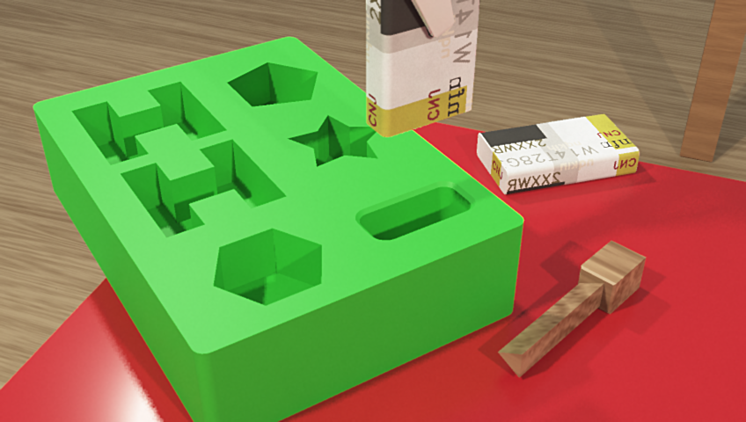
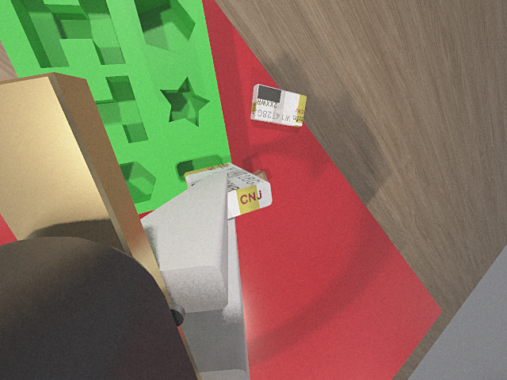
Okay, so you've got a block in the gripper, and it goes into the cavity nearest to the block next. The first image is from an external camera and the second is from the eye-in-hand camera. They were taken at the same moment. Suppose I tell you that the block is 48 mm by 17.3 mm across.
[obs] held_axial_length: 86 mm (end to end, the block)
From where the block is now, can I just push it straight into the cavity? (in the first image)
Yes. It's lined up and straight, so guide it straight in.
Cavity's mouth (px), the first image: [416, 209]
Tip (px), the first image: [419, 115]
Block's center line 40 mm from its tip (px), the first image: [422, 33]
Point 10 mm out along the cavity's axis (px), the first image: [416, 192]
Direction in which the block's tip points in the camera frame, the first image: [0.00, 0.81, 0.59]
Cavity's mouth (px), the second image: [201, 168]
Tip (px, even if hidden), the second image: [210, 175]
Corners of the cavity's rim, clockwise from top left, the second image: [175, 163], [220, 154], [224, 172], [180, 182]
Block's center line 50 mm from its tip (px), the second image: [223, 188]
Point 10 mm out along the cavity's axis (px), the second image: [202, 169]
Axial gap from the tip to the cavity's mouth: 51 mm
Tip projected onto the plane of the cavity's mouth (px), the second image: [201, 167]
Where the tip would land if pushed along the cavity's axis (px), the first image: [416, 207]

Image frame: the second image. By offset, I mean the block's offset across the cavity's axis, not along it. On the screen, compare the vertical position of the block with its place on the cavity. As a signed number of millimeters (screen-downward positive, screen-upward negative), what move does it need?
+1 mm

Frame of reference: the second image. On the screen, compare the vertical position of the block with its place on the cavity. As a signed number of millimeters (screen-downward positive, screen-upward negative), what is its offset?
-1 mm
